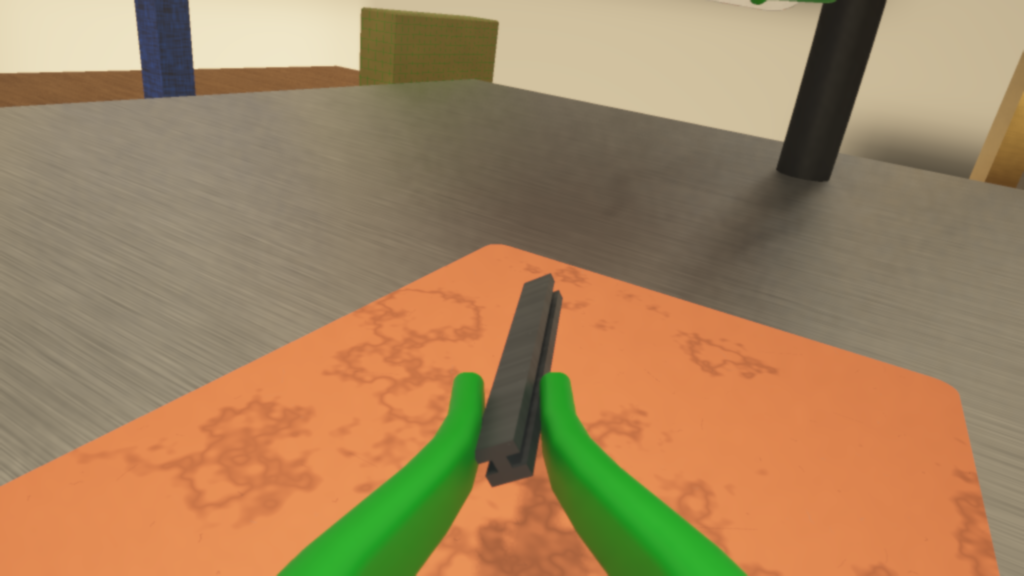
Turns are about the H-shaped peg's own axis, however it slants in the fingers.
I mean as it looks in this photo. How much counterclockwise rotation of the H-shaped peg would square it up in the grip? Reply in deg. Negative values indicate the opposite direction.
-26

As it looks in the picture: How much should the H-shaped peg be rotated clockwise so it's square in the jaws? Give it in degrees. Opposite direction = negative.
26
